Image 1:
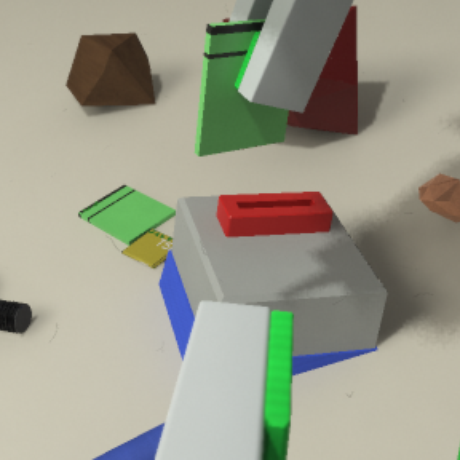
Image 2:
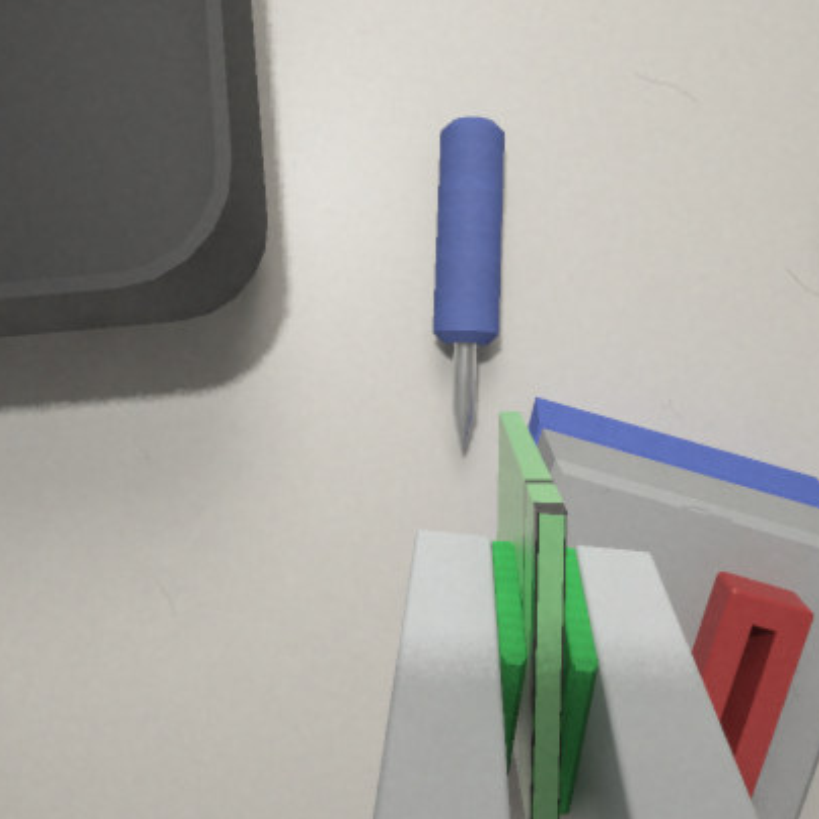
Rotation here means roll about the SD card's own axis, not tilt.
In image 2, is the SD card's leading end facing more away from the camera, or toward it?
away
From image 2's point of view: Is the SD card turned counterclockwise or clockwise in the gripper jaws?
counterclockwise
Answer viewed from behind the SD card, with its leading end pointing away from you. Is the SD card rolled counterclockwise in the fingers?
yes
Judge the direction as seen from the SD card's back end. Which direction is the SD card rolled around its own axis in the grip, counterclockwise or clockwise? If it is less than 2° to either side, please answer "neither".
counterclockwise
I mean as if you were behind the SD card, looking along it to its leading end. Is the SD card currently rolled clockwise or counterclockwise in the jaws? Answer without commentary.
counterclockwise
